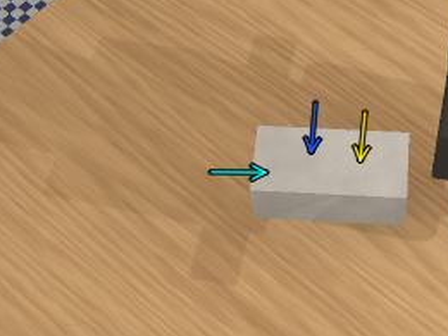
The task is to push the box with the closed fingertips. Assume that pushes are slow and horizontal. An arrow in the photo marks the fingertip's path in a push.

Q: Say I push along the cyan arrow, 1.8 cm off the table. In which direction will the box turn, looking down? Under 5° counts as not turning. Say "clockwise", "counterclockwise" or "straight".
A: straight
